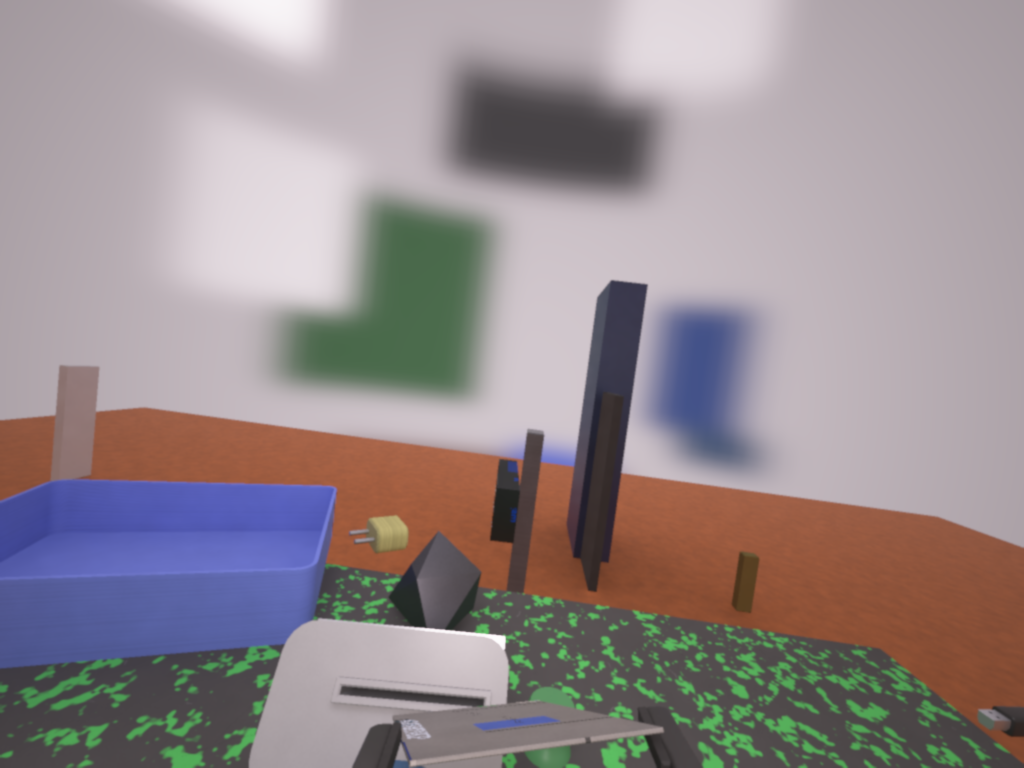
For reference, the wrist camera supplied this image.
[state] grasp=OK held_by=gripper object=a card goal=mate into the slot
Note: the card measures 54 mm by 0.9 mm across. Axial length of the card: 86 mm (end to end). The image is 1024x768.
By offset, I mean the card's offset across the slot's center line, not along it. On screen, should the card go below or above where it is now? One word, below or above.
above

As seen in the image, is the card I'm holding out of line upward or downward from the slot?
downward

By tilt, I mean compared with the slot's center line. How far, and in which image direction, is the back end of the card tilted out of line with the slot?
10° to the right

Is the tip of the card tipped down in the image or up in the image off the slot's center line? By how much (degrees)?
3° down

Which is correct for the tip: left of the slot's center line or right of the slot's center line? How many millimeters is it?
21.7 mm right

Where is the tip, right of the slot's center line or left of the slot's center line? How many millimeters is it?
21.7 mm right

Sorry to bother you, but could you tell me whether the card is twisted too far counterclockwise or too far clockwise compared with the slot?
Counterclockwise

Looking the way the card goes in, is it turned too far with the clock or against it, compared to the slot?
Against it

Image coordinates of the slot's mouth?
(412,697)

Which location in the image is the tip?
(468,709)

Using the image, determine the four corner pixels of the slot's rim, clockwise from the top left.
(341,686), (484,699), (483,708), (338,695)

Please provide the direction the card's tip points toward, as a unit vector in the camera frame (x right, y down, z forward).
[-0.27, 0.53, 0.80]

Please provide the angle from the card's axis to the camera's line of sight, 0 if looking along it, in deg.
12

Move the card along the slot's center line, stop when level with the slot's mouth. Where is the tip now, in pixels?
(468,704)
